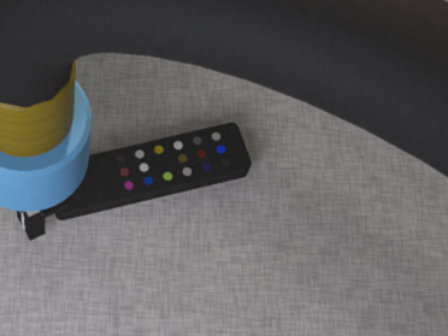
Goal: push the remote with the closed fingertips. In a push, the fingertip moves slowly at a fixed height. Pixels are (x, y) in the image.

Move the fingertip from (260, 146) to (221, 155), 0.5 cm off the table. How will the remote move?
It slides along with almost no turn.
